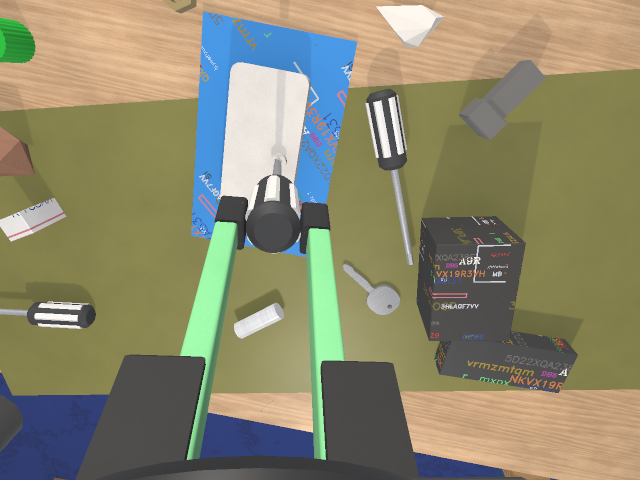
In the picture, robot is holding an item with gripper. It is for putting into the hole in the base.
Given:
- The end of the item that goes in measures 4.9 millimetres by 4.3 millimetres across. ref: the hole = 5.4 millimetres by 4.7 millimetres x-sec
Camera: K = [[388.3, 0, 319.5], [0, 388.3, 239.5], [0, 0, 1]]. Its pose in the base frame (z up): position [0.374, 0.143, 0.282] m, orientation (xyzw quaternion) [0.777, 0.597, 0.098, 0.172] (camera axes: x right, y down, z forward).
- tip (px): (277, 163)
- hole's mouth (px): (278, 162)
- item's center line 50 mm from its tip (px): (276, 180)
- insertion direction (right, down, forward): [0.05, -0.38, 0.92]
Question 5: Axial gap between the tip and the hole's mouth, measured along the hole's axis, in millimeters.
Hard to tell from nearly end-on: roughly 0 to 28 mm. A look from the side would help.
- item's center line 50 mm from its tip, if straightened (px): (263, 181)
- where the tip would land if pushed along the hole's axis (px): (278, 162)
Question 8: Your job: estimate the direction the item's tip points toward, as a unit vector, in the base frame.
[-0.03, -0.14, -0.99]
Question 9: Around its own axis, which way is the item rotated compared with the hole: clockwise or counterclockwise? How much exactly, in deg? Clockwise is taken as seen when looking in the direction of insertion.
Hard to tell from this view: probably between 9° clockwise and 23° counterclockwise. I'd look again from closer, or from another side.
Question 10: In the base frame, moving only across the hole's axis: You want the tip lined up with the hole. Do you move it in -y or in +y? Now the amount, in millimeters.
0 mm
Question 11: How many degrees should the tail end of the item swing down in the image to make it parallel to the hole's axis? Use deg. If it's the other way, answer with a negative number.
1
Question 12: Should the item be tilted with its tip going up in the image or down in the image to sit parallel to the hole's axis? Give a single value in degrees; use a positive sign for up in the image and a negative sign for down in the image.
1
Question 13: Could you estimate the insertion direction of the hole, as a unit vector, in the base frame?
[0.00, 0.00, -1.00]
